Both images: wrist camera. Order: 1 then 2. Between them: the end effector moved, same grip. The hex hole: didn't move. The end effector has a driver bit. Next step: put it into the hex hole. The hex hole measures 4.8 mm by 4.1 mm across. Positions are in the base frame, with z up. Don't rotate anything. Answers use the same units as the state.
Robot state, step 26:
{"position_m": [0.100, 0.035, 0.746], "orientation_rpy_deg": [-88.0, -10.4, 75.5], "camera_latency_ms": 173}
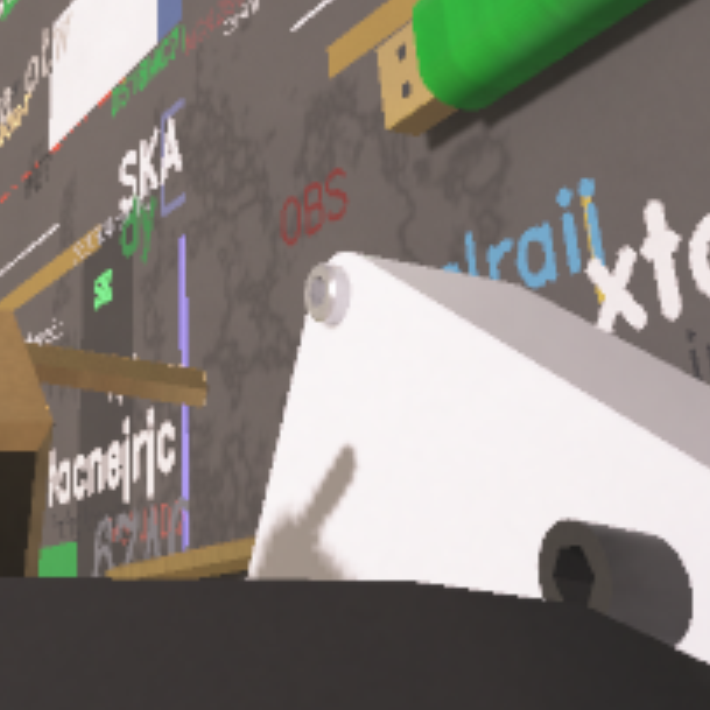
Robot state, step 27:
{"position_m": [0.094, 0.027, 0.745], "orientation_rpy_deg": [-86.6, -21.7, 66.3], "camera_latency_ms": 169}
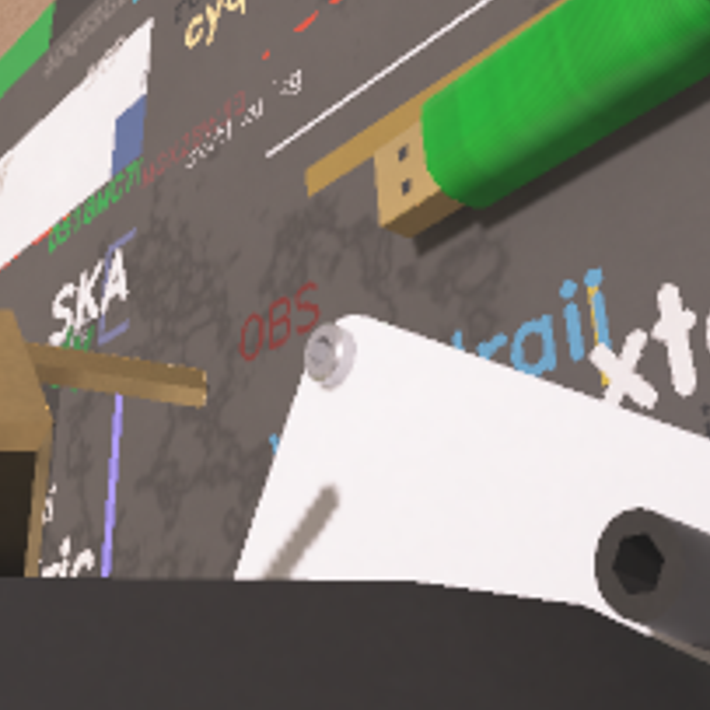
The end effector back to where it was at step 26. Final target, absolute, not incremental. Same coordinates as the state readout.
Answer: [0.100, 0.035, 0.746]

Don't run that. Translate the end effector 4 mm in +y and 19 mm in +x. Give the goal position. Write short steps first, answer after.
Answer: Now at [0.094, 0.027, 0.745]
Move by [0.019, 0.004, 0.000]
x: 0.094 + 0.019 = 0.113
y: 0.027 + 0.004 = 0.031
z: 0.745 + 0.000 = 0.745
So: [0.113, 0.031, 0.745]
